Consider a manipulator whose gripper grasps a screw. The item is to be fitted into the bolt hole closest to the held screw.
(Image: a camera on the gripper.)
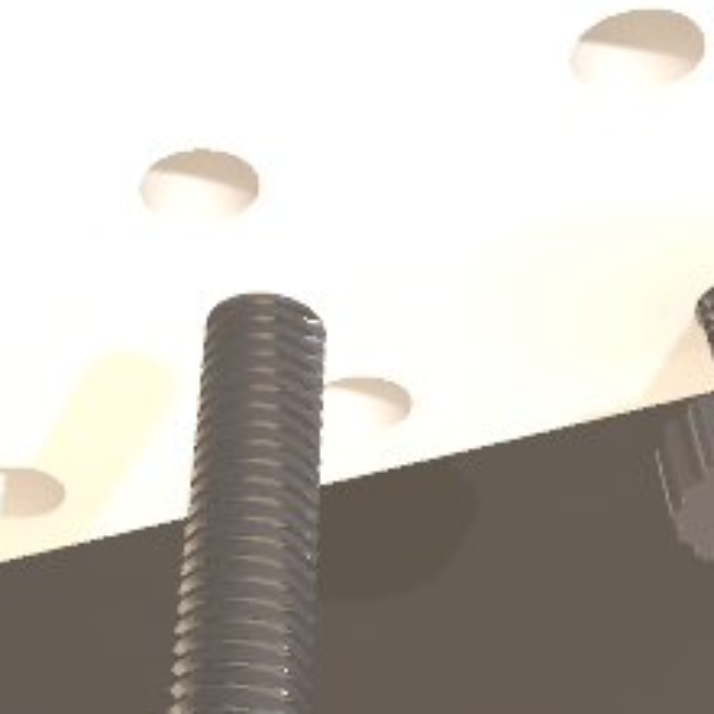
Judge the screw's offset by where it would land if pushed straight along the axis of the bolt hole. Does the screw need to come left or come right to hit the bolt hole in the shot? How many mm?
Left, 4 mm
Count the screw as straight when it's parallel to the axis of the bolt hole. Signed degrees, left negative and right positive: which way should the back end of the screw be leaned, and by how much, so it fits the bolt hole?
+8°
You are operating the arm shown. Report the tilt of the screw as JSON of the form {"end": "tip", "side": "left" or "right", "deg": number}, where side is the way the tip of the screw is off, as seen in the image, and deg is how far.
{"end": "tip", "side": "right", "deg": 8}
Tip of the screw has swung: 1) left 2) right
2
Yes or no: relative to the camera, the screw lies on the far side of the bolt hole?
No
